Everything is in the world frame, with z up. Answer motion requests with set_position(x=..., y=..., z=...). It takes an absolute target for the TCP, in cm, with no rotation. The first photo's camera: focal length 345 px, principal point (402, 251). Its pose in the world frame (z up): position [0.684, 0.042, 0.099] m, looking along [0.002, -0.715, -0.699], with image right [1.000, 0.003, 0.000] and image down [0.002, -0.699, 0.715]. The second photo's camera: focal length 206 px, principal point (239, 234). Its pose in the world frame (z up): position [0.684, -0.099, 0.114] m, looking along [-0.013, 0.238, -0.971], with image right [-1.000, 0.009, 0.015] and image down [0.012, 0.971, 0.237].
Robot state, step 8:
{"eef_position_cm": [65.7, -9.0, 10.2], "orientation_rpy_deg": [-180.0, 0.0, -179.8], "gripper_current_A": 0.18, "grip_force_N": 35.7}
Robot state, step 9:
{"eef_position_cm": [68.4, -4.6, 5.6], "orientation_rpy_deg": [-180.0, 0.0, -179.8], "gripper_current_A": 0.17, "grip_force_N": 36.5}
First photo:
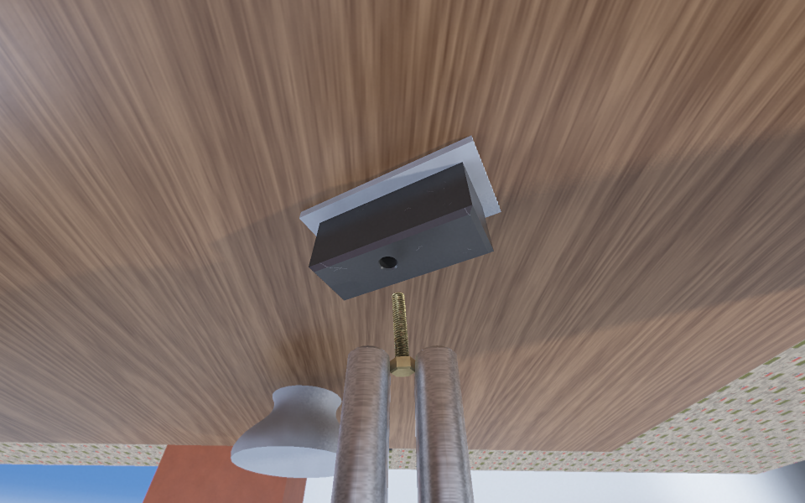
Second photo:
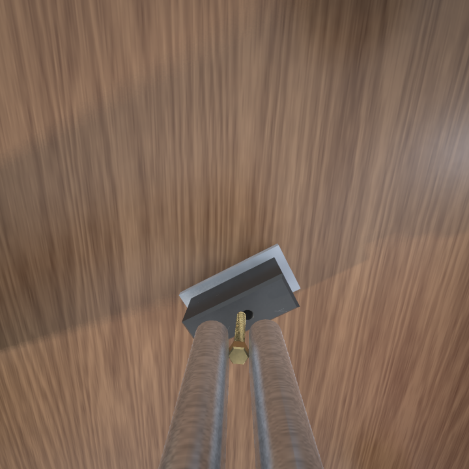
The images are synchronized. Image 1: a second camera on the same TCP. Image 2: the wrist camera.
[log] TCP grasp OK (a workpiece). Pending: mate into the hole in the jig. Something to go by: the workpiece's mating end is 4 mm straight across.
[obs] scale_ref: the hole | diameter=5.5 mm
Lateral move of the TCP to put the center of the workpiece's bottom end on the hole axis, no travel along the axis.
set_position(x=68.1, y=-4.0, z=5.6)

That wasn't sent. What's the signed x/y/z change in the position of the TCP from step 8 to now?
[2.7, 4.4, -4.6]

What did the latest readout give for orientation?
[-180.0, 0.0, -179.8]

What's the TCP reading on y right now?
-4.6 cm
